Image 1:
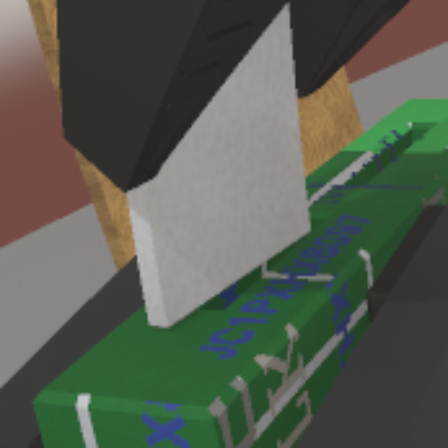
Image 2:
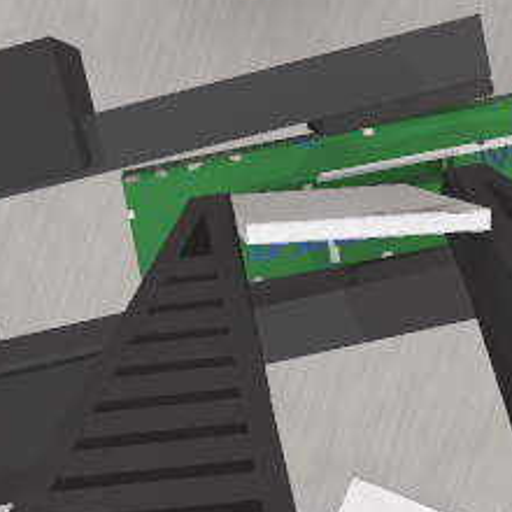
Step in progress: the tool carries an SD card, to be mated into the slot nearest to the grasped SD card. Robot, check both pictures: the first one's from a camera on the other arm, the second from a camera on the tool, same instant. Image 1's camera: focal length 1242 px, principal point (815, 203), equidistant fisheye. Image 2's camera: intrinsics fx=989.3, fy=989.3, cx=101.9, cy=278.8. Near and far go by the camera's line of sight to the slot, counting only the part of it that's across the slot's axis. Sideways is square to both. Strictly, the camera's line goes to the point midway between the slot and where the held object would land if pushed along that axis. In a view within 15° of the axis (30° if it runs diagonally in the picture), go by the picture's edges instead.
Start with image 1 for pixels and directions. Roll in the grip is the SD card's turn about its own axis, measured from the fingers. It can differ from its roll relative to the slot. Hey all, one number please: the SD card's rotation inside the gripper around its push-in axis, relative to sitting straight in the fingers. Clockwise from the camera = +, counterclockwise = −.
3°
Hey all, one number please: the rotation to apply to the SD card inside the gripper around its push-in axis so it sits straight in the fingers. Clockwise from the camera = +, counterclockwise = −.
-3°
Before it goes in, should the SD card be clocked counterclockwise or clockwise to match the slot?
counterclockwise
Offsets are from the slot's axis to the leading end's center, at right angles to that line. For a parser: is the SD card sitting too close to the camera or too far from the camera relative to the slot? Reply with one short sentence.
It is too close to the camera.
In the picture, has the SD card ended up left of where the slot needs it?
Yes
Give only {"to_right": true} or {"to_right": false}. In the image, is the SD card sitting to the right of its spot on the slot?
{"to_right": false}
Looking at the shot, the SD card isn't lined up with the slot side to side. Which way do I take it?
Right
